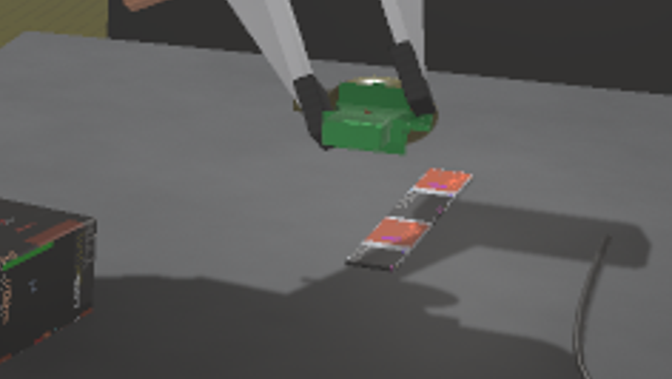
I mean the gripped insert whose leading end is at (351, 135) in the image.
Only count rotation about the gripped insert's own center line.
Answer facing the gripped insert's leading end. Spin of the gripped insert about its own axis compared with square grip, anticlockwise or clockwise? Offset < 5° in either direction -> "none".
Clockwise
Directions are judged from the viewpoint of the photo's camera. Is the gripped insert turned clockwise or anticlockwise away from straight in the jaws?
Clockwise
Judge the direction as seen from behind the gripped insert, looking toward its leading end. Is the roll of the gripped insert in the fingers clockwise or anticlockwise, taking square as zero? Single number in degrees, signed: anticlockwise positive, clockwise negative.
25
